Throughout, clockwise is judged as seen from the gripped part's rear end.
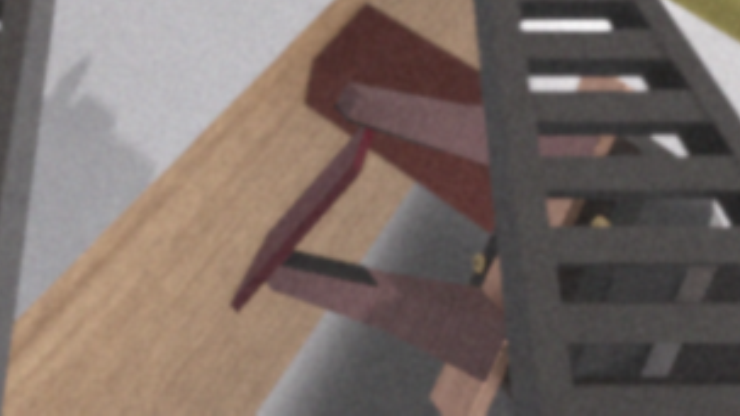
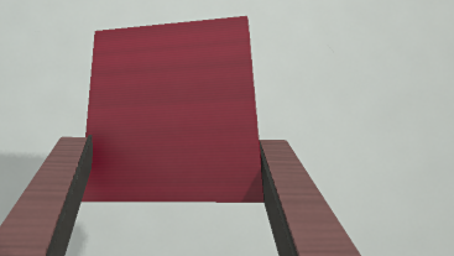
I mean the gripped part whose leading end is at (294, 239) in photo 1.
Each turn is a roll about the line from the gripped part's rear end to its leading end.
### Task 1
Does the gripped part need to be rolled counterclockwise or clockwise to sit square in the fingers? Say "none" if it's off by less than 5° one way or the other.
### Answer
Clockwise

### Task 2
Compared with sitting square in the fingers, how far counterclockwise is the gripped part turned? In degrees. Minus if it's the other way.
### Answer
15

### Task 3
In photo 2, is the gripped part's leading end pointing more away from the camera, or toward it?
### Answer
Away
